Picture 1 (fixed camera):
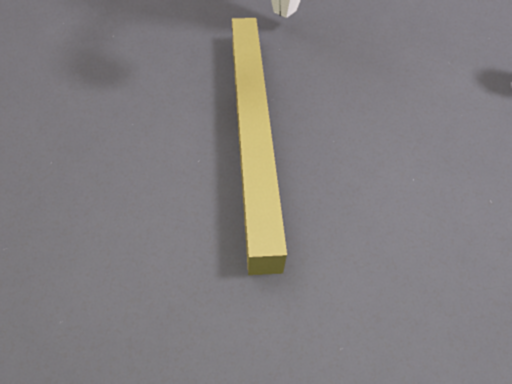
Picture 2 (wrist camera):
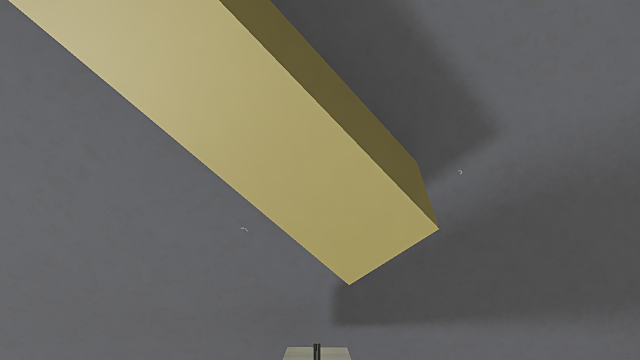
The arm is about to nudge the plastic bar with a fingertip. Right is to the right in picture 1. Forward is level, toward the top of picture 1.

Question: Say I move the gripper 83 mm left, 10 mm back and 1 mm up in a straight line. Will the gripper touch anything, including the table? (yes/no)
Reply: no
